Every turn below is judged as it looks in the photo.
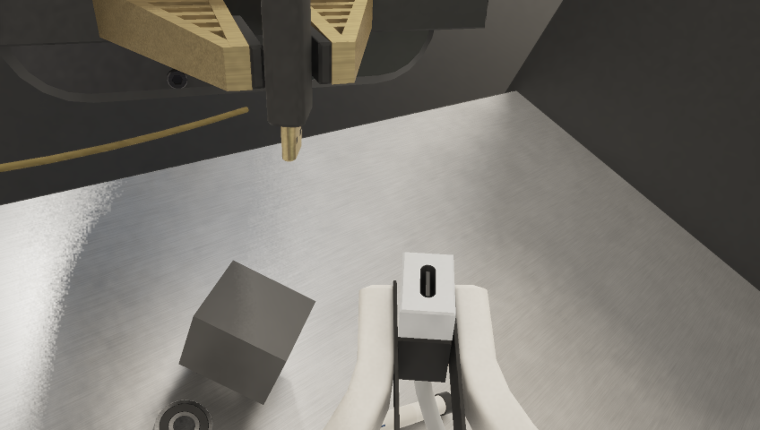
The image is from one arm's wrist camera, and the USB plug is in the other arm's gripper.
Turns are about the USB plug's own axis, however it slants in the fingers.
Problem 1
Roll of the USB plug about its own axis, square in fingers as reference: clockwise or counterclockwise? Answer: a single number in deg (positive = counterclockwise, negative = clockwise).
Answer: -22.9
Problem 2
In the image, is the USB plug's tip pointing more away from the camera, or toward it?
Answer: away
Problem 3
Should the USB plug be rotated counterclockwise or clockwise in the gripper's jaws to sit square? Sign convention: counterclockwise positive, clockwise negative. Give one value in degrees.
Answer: 22.9
